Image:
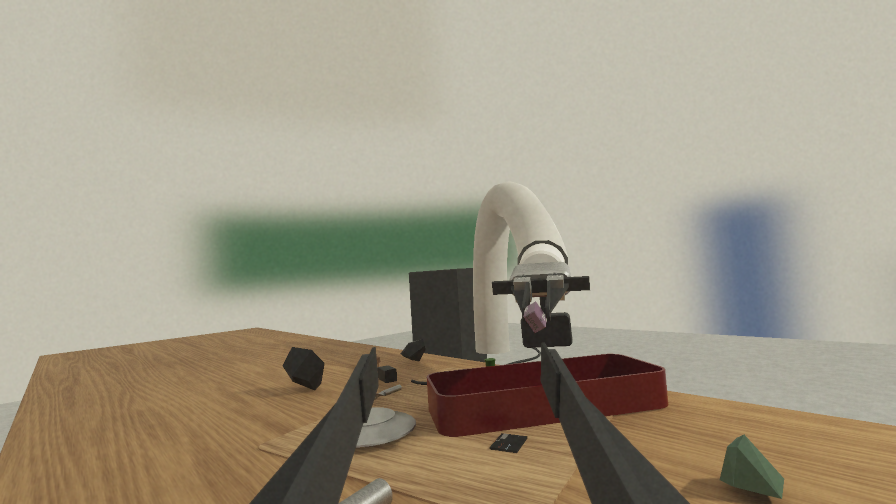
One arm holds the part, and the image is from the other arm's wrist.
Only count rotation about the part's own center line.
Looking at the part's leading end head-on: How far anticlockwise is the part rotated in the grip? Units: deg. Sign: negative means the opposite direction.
29
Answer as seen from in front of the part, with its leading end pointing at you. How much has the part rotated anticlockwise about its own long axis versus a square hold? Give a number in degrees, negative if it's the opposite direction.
29
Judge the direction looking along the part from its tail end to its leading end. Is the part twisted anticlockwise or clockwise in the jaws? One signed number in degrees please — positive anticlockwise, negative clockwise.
-29
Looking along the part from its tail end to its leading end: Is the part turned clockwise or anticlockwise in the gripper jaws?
Clockwise
